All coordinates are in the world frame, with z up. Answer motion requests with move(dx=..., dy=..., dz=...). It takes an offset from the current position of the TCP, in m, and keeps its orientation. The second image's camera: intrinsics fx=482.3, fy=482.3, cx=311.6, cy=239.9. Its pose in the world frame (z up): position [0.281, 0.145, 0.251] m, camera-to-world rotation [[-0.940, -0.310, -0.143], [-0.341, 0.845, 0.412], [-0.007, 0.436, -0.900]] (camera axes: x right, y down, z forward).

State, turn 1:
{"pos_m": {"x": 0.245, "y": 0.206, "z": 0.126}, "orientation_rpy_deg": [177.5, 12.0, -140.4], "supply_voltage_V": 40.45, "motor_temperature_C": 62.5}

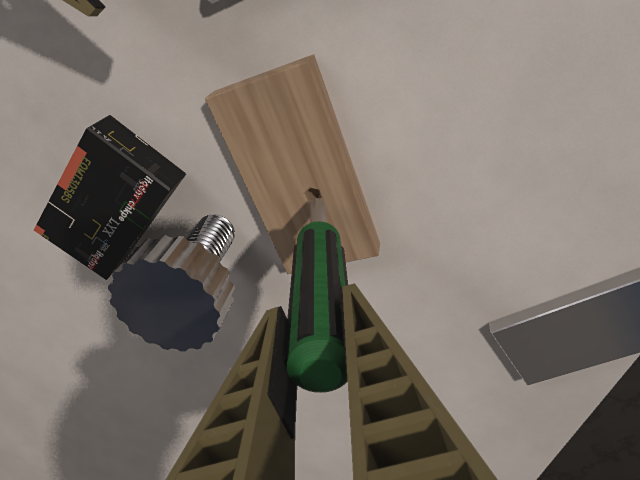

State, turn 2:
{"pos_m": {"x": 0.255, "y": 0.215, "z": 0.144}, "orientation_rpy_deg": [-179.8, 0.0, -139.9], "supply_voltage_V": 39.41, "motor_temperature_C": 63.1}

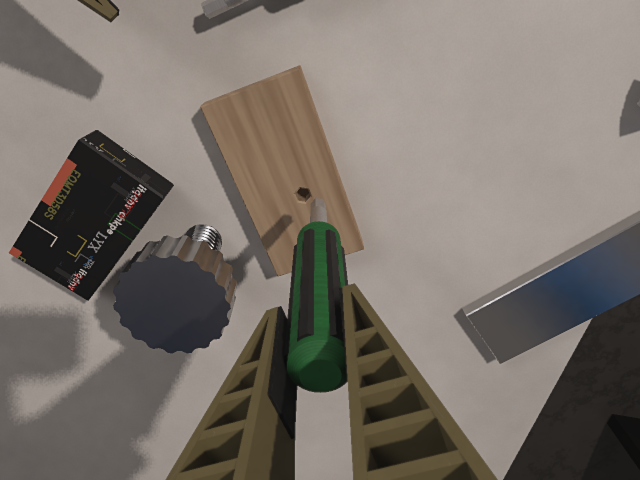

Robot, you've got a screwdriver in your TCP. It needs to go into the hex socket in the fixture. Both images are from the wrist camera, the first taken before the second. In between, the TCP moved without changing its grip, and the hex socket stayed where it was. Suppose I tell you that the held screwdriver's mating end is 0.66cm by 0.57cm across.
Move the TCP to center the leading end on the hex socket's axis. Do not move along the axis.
move(dx=0.005, dy=0.007, dz=0.000)
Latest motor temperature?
63.1 C
